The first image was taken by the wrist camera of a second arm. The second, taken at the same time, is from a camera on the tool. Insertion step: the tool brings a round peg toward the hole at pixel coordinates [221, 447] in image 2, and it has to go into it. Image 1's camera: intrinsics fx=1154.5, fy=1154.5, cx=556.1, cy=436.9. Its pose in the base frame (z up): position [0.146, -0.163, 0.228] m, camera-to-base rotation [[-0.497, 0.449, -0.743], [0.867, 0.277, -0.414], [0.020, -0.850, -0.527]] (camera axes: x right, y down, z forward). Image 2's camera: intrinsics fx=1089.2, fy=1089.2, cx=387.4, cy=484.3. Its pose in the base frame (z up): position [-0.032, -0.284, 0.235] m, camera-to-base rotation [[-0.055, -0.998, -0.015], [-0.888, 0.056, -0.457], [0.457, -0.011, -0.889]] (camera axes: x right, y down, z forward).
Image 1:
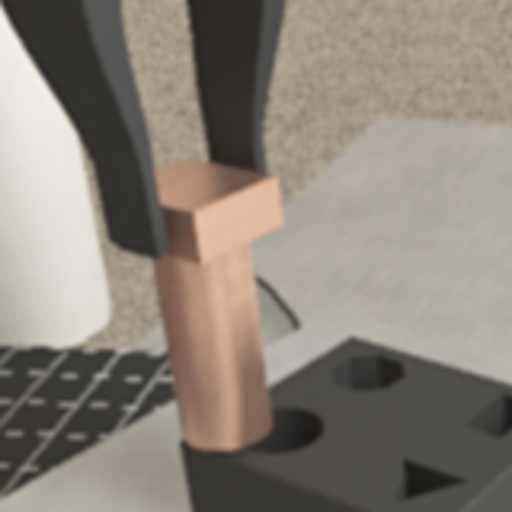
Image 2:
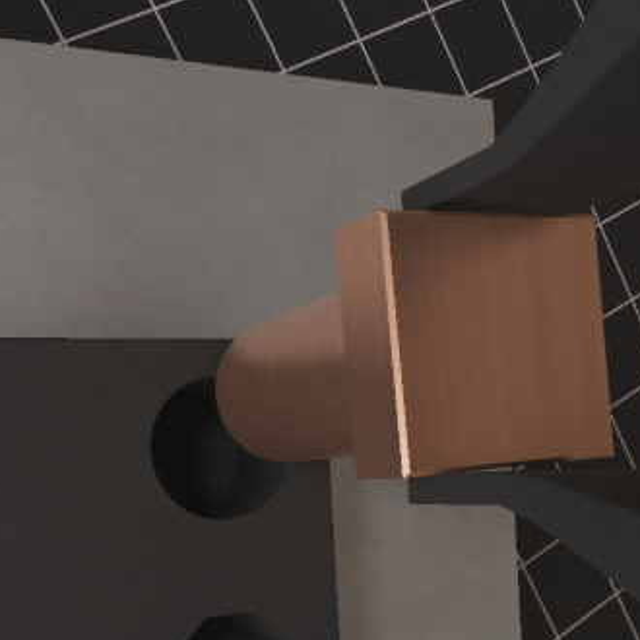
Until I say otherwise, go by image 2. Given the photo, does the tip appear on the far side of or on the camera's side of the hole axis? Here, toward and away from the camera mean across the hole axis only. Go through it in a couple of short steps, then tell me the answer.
Image 2: tip at (283, 391), hole at (221, 447)
Image 1: tip at (227, 426), hole at (280, 430)
Let g be the gap along the axis, d the offset away from image 2's camera, and s the offset downward in image 2
s ≈ -6.4 mm
In image 2 it looks 10.0 mm out along the axis: 0.32 g + 0.95 d + 0.06 s = 10.0
In image 1 it looks 2.3 mm out along the axis: 0.86 g + 0.3 d + 0.41 s = 2.3
Solving: g = 2.2 mm, d = 10.2 mm
Final answer: Far side

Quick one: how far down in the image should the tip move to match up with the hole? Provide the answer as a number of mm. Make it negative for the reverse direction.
6.4

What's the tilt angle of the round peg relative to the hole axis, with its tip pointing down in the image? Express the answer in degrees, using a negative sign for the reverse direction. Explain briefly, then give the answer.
Tip at (283, 391)
50 mm back along its center line: (456, 351)
If it were straight, that would be at (456, 351)
The difference has a component of 0.0 px up in the image
At about 9.38 px/mm, that's 0.0 / 9.38 = 0.0 mm
Its tail end leans asin(0.0 / 50) = 0° that way
Final answer: 0

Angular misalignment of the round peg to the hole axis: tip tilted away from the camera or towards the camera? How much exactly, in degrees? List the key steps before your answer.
Tip at (283, 391)
50 mm back along its center line: (456, 351)
If it were straight, that would be at (456, 351)
The difference has a component of 0.0 px towards the camera
At about 7.97 px/mm, that's 0.0 / 7.97 = 0.0 mm
Its tail end leans asin(0.0 / 50) = 0° that way
Final answer: 0°

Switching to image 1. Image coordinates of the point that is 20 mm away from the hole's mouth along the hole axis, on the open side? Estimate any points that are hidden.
(271, 356)

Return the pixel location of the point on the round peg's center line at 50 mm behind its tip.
(196, 226)

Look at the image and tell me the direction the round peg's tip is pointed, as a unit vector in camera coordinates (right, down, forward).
[-0.02, 0.85, 0.53]

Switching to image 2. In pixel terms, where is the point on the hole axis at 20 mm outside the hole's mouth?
(271, 441)

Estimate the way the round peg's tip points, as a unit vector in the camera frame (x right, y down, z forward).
[-0.46, 0.01, 0.89]

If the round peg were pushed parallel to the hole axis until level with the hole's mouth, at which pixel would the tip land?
(278, 392)

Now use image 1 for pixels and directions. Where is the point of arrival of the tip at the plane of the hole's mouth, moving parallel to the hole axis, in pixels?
(228, 434)
